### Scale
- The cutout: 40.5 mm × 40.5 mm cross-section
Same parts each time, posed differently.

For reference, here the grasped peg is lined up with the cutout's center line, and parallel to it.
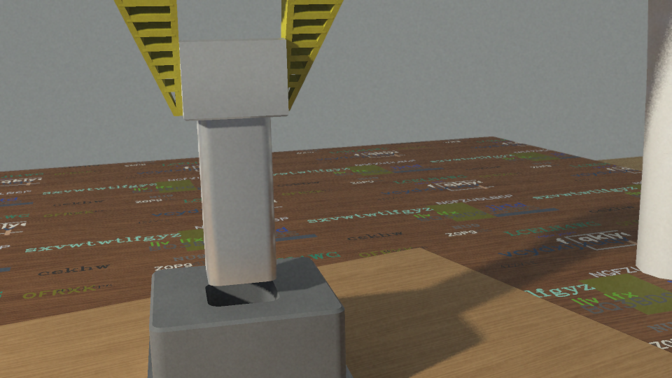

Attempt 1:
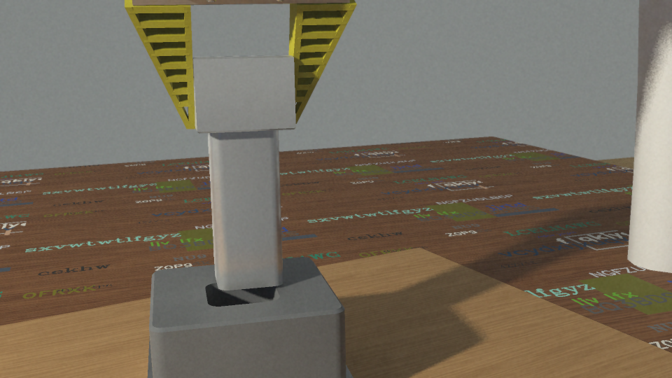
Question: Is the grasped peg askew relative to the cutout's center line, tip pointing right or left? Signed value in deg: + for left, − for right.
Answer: 0.4

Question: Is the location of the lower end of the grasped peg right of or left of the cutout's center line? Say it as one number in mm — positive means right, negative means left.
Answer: 4.4

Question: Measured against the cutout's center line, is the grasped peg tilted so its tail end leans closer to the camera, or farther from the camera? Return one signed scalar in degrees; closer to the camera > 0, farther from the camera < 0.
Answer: -0.8

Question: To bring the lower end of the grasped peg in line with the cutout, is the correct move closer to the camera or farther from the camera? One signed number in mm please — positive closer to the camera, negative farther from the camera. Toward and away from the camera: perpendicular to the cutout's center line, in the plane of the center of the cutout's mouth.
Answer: 18.1

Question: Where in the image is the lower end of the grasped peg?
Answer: [248, 278]

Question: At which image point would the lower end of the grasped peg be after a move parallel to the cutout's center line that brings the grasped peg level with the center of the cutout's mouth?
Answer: [248, 281]

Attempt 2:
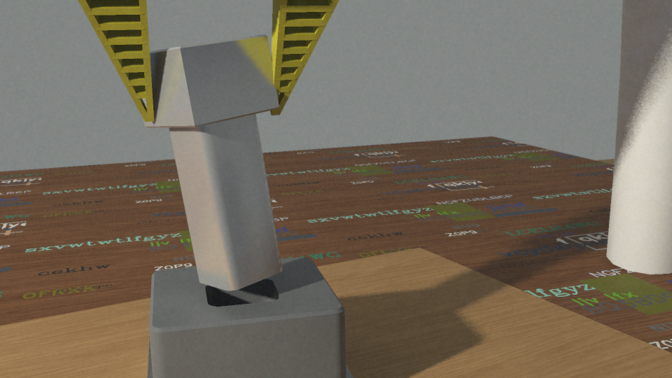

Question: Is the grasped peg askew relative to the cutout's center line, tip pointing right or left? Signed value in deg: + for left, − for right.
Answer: -7.2

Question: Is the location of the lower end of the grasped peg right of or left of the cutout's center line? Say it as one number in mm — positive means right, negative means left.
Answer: 0.0

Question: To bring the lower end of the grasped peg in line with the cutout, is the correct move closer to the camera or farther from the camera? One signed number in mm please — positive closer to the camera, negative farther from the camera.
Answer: -0.1

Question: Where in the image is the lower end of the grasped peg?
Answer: [240, 275]

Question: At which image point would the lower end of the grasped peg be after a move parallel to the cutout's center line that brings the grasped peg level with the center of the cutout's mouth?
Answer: [241, 291]

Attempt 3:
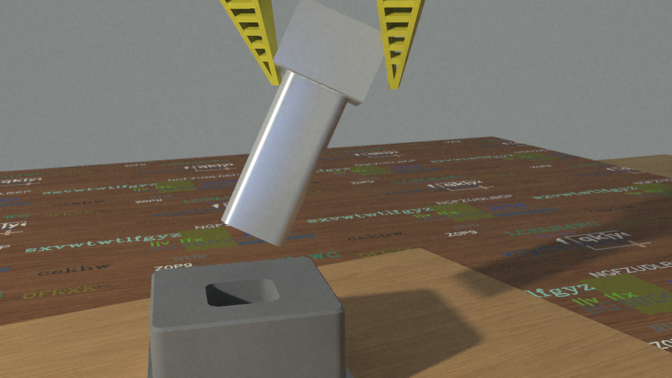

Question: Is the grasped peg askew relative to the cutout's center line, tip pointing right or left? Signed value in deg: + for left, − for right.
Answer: 26.1

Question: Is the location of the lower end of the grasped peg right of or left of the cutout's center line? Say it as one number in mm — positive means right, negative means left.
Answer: 9.0

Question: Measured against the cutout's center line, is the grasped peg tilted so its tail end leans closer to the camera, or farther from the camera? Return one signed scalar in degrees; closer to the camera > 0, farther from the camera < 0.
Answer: -4.4

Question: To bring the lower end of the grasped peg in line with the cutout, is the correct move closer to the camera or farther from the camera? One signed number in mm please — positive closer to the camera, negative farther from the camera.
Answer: 11.5

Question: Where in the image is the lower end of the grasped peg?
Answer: [254, 230]

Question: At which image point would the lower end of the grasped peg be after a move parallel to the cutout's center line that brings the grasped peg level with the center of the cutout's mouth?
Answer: [256, 284]

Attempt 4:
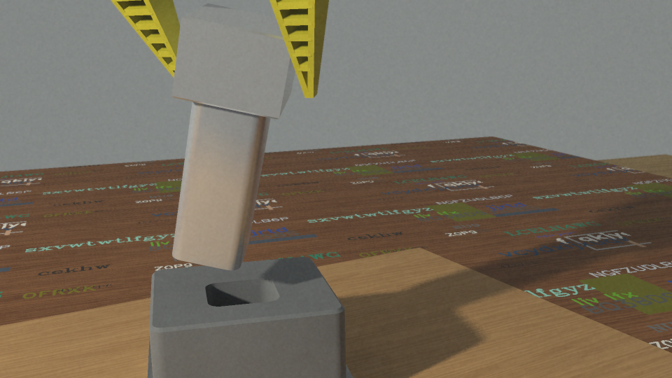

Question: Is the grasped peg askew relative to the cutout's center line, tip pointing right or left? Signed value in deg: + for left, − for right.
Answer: 10.9

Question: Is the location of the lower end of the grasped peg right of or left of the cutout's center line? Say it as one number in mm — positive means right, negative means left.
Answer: -16.0

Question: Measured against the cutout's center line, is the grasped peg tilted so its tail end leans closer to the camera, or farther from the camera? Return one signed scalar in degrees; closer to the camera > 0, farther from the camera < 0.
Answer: 11.6

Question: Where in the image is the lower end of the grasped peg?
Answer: [211, 250]

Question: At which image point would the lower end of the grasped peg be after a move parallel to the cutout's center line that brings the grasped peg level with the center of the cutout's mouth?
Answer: [213, 292]

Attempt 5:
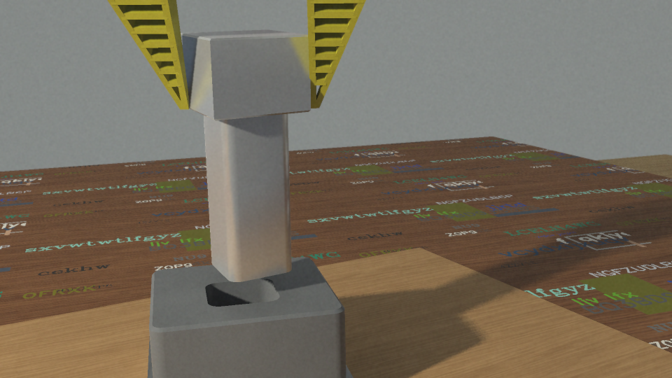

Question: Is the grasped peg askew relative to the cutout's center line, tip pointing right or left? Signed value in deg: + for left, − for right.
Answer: 0.3

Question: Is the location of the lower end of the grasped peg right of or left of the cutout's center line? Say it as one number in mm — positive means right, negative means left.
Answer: 6.4

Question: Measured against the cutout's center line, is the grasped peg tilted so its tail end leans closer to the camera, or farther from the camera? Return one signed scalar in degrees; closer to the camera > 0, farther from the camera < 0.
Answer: 3.9

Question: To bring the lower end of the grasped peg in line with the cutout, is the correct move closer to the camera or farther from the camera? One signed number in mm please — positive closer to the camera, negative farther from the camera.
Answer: 2.7

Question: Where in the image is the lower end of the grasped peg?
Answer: [251, 266]

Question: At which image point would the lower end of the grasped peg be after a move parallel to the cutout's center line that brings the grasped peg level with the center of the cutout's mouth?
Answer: [252, 289]

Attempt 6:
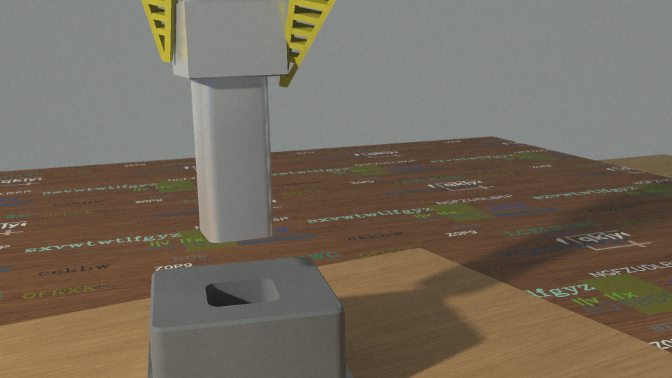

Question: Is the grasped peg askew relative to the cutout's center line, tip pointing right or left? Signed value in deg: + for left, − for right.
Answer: 0.0

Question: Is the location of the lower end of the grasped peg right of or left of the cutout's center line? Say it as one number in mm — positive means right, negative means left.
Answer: -1.2

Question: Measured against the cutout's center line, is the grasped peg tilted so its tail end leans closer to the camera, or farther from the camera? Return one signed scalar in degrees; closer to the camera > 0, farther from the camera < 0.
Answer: 0.0

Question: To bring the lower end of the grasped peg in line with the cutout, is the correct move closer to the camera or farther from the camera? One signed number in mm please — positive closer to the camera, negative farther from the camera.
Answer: 17.3

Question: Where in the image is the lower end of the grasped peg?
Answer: [236, 231]

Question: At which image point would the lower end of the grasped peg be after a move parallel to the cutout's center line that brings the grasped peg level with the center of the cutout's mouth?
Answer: [239, 282]

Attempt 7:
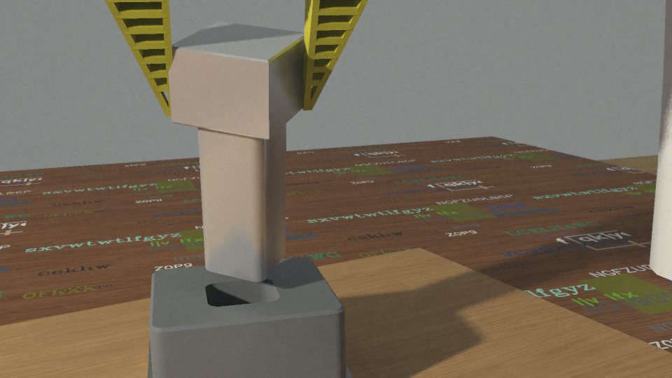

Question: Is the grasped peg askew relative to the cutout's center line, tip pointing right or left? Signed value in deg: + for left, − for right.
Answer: 1.2

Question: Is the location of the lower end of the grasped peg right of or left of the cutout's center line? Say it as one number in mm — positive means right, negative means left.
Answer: 3.5

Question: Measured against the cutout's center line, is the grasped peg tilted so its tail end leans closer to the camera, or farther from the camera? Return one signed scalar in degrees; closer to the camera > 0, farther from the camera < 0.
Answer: 15.9

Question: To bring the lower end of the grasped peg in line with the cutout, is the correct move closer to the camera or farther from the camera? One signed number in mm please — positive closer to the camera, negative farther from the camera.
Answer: 9.8

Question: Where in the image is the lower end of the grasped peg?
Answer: [246, 259]

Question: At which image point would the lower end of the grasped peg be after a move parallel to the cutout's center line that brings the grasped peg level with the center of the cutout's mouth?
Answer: [247, 285]
